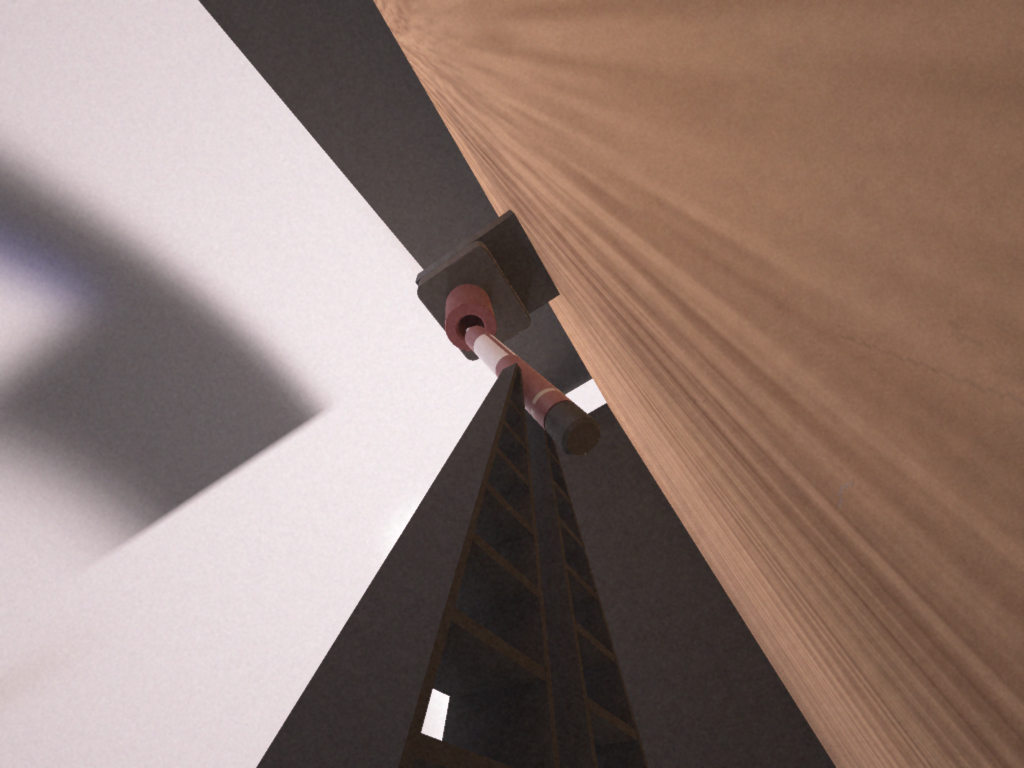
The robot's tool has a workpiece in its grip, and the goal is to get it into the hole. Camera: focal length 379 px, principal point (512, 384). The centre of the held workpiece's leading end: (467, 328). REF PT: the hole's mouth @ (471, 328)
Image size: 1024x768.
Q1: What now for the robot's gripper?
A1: Swing the workpiece's tail end 13° to the left and 7° further from the camera, pivoting on its leading end. Shift the workpiece 2 mm to the right and 3 mm further from the camera. Then slide it straight in.
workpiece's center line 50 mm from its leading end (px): (496, 356)
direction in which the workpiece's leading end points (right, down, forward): [-0.35, -0.36, 0.86]
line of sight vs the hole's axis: 22°
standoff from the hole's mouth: 8 mm
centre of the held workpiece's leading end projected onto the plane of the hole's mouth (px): (467, 323)
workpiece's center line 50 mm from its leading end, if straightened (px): (472, 372)
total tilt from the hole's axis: 15°
